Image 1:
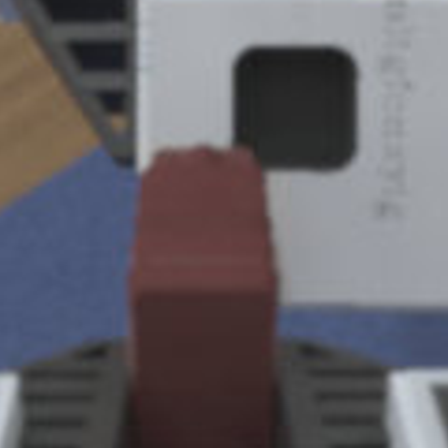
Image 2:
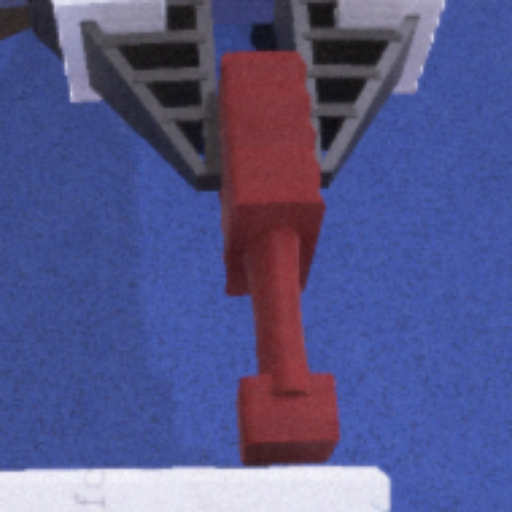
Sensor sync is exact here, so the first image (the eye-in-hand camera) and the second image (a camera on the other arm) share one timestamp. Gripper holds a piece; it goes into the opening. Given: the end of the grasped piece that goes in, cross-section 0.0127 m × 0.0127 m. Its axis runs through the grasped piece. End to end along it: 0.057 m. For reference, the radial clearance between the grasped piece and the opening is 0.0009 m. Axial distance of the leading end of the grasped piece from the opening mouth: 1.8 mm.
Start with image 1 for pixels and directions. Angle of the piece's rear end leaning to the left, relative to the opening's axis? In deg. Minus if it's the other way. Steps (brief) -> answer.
Leading end at (202, 194)
50 mm back along its center line: (203, 392)
If it were straight, that would be at (182, 254)
The difference has a component of 19.4 px to the right
At about 11.37 px/mm, that's 19.4 / 11.37 = 1.7 mm
Its rear end leans asin(1.7 / 50) = 2° that way, so its leading end points to the left
So: -2
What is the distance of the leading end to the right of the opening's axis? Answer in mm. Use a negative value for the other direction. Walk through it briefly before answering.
Leading end at (202, 194), opening at (294, 108)
Gap along the axis ≈ 1.8 mm
Pushed straight in, it lands at (203, 192)
Its miss has a component of 91.7 px to the left
Scale that way ≈ 8.03 px/mm
Offset = 91.7 / 8.03 = 11.4 mm
So: -11.4
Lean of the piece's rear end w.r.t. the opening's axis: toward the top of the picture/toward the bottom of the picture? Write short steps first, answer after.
Leading end at (202, 194)
50 mm back along its center line: (203, 392)
If it were straight, that would be at (182, 254)
The difference has a component of 142.1 px toward the bottom of the picture
At about 11.15 px/mm, that's 142.1 / 11.15 = 12.7 mm
Its rear end leans asin(12.7 / 50) = 15° that way, so its leading end points toward the top of the picture
So: down
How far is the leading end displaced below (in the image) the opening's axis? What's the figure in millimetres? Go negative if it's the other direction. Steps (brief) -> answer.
Leading end at (202, 194), opening at (294, 108)
Gap along the axis ≈ 1.8 mm
Pushed straight in, it lands at (203, 192)
Its miss has a component of 83.6 px toward the bottom of the picture
Scale that way ≈ 7.98 px/mm
Offset = 83.6 / 7.98 = 10.5 mm
So: 10.5
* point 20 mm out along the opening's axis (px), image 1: (301, 116)
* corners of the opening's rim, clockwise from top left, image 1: (236, 50), (353, 51), (352, 167), (236, 166)
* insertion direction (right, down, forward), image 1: [-0.01, -0.21, 0.98]
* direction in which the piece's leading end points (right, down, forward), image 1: [-0.04, -0.45, 0.89]
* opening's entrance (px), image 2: (206, 468)
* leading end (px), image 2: (288, 453)
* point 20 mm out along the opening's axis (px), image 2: (204, 306)
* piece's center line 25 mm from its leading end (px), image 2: (274, 284)
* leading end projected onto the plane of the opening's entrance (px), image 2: (289, 467)
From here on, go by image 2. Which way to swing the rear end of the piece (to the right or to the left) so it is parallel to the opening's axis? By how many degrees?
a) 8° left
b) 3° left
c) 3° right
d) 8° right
c
